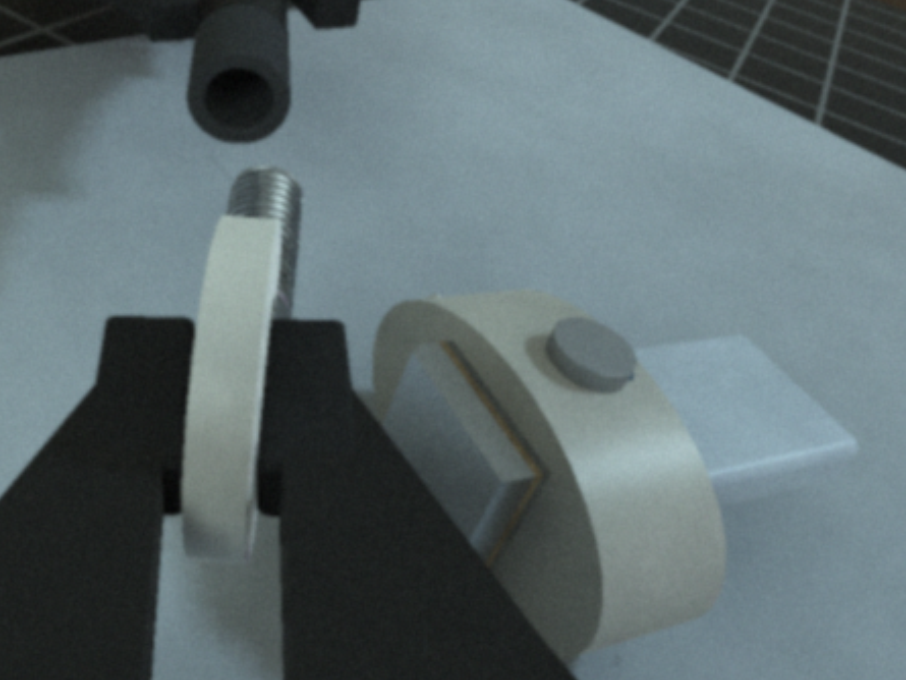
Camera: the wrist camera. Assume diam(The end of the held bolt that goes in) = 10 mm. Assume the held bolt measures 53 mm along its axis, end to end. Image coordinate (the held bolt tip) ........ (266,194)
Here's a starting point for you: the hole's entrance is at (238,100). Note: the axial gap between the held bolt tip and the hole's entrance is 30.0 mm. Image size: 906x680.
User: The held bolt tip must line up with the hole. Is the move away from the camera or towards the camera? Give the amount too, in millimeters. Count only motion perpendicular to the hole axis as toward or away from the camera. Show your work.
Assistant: Tip at (266,194), hole at (238,100)
Gap along the axis ≈ 30.0 mm
Pushed straight in, it lands at (267,86)
Its miss has a component of 15.1 px towards the camera
Scale that way ≈ 5.61 px/mm
Offset = 15.1 / 5.61 = 2.7 mm
Answer: 2.7 mm away
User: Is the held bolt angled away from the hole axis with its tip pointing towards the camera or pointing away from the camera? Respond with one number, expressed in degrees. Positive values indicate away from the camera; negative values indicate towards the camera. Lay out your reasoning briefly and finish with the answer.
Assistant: If it were straight, the held bolt would be seen about 35° from end-on
It's seen about 34° from end-on
Its back end leans 35 - 34 = 1° towards the camera, so its tip points away from the camera
Answer: 1
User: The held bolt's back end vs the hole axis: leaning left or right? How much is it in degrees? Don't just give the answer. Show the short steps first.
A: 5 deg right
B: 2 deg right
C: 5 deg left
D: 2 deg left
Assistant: Tip at (266,194)
50 mm back along its center line: (219,499)
If it were straight, that would be at (266,504)
The difference has a component of 46.7 px left
At about 10.91 px/mm, that's 46.7 / 10.91 = 4.3 mm
Its back end leans asin(4.3 / 50) = 5° that way, so its tip points right
Answer: C
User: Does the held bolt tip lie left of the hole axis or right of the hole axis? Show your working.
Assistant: Tip at (266,194), hole at (238,100)
Gap along the axis ≈ 30.0 mm
Pushed straight in, it lands at (267,86)
Its miss has a component of 28.2 px right
Scale that way ≈ 6.3 px/mm
Offset = 28.2 / 6.3 = 4.5 mm
Answer: right
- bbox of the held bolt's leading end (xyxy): [231, 163, 302, 223]
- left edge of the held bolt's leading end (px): (231,191)
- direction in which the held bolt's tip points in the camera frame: [0.08, -0.61, 0.79]
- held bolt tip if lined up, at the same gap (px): (233,209)
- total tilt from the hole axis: 5 deg
